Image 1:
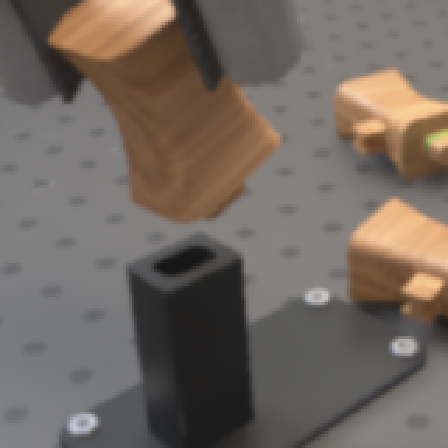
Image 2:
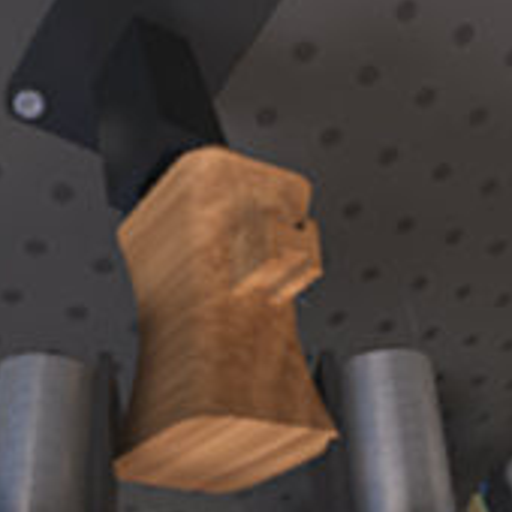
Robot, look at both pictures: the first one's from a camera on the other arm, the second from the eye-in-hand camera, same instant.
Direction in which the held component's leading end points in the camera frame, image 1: [0.21, 0.71, 0.67]
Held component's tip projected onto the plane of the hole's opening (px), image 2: (199, 134)
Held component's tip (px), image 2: (210, 169)
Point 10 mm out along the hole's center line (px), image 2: (179, 217)

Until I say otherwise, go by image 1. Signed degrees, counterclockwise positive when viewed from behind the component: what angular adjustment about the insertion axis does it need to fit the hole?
-5

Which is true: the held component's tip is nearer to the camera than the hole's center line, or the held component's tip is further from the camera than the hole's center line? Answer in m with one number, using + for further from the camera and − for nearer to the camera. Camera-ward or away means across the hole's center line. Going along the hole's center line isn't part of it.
0.005
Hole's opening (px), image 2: (169, 179)

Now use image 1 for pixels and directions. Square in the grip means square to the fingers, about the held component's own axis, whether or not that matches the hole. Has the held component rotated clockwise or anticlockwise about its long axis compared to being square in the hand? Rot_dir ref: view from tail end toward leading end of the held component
Clockwise
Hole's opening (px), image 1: (184, 260)
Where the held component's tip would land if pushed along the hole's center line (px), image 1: (223, 242)
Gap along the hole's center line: 0.009 m

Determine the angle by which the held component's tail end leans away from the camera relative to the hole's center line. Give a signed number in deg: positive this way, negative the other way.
-12
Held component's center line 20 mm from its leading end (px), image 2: (213, 287)
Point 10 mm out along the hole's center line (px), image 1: (179, 214)
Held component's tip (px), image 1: (219, 199)

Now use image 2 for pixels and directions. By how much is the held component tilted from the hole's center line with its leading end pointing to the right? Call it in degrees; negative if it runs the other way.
13

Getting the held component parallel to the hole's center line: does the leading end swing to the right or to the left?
Left

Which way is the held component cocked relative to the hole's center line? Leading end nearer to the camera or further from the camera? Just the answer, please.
Nearer

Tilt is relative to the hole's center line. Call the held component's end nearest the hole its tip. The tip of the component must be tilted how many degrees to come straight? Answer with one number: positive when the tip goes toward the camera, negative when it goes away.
-14°
